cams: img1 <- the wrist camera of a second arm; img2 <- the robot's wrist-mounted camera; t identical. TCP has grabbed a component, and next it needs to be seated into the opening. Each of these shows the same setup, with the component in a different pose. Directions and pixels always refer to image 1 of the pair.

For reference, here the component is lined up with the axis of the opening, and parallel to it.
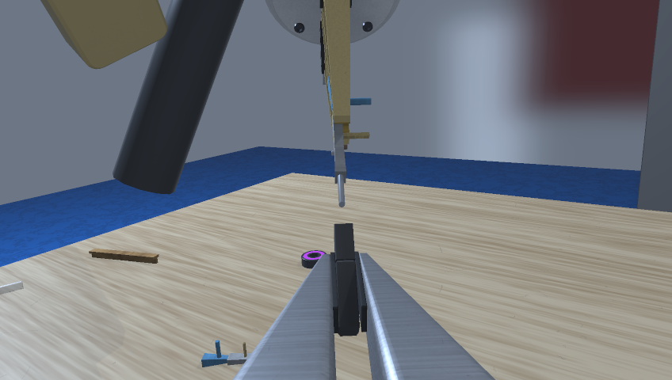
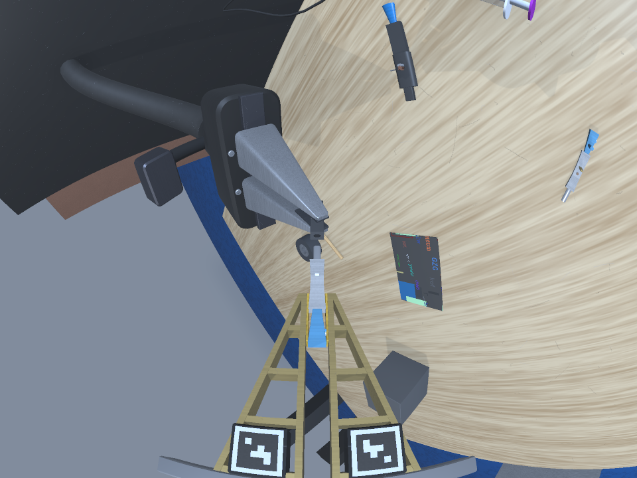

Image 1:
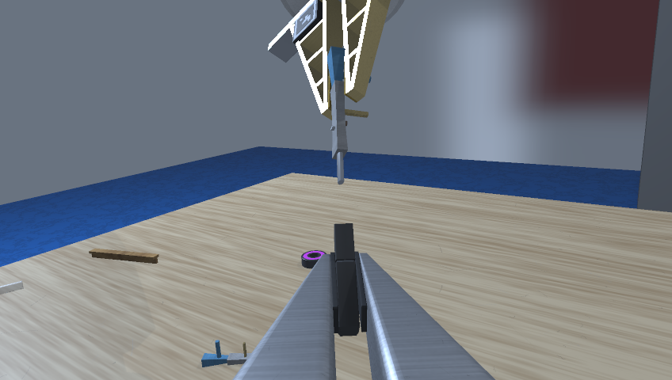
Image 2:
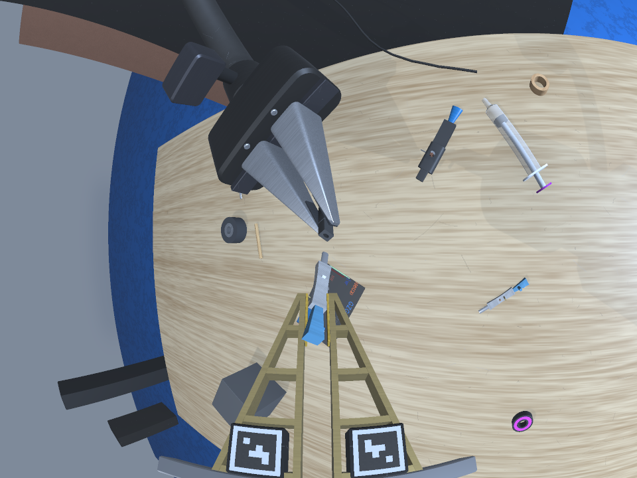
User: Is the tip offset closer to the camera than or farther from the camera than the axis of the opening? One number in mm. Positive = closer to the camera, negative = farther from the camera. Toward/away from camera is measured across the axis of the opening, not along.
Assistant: +1.0

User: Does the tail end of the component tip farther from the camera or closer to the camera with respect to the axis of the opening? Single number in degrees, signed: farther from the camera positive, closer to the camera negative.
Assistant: -7
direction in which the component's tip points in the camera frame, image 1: [0.03, 0.90, -0.44]
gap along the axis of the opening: 16.0 mm

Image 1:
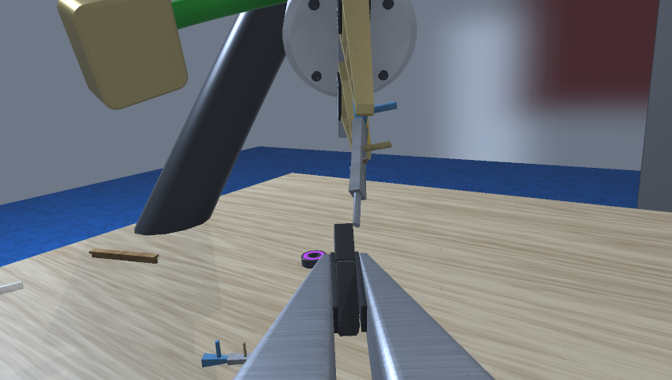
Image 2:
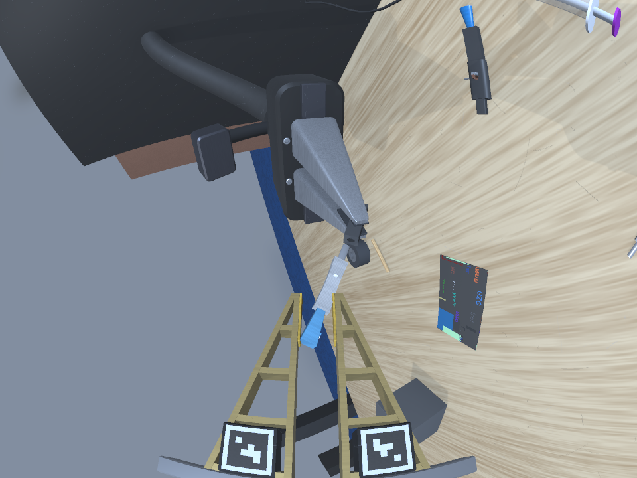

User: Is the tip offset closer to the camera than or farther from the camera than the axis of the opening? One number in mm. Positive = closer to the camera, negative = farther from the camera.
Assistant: +1.6

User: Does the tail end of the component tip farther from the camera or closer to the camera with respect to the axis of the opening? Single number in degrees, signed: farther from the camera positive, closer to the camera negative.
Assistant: -2
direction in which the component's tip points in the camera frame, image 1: [-0.06, 0.85, -0.52]
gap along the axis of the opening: 0.2 mm

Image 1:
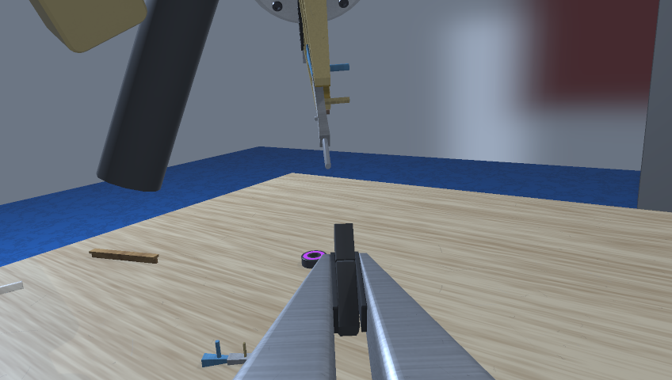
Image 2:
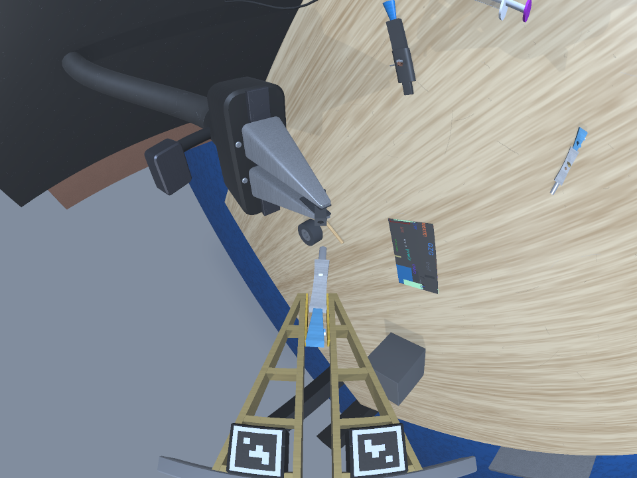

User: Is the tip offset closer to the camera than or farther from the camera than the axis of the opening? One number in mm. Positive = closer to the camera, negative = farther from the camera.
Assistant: -0.9

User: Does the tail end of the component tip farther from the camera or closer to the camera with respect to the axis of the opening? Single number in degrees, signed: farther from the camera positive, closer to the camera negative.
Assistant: -4
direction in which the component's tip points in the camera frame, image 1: [0.12, 0.87, -0.49]
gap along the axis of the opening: 23.7 mm
